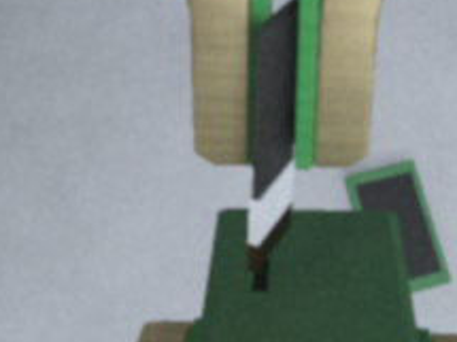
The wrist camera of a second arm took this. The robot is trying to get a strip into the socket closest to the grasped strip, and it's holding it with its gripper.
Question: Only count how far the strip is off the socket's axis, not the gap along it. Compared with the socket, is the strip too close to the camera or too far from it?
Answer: Too close

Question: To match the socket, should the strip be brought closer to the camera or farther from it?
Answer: Farther

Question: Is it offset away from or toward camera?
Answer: Toward

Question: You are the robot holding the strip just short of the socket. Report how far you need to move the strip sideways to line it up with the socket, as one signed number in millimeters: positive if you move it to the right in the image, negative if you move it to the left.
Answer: -1.0 mm

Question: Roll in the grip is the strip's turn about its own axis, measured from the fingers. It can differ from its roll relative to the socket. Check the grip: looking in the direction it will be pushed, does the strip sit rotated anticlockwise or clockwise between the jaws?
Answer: It sits rotated clockwise between the jaws.

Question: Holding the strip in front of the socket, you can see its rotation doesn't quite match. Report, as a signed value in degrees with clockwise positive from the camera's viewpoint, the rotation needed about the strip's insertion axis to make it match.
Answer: -24.2 degrees

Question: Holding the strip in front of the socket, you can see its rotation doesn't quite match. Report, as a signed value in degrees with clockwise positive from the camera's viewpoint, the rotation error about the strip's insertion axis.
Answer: +24.2 degrees

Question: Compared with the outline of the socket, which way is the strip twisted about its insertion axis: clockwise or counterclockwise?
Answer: It's twisted clockwise.

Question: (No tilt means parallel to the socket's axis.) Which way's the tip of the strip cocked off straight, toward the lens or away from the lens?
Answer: Away

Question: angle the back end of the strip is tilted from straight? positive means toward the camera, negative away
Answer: +4.4°

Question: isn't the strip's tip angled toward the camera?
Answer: no
